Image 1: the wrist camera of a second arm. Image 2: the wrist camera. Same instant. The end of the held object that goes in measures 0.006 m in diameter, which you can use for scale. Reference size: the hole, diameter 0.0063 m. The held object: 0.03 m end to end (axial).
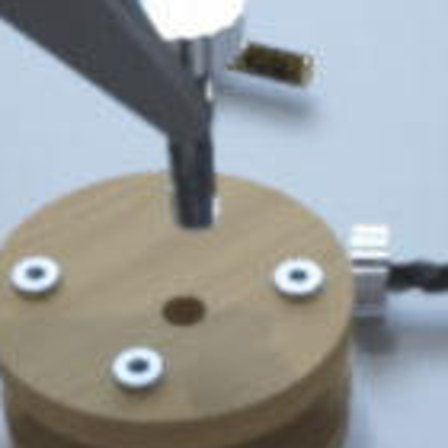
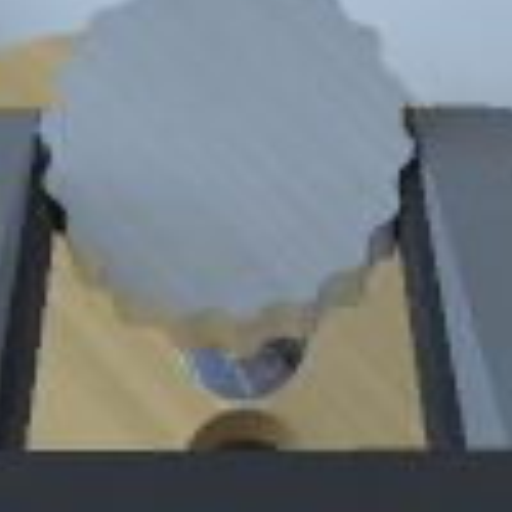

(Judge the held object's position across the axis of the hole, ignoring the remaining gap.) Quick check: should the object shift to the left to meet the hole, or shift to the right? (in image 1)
It should shift to the left.

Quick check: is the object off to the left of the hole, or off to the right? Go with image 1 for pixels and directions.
It's off to the right.

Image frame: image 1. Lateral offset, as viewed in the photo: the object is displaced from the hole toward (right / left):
Right
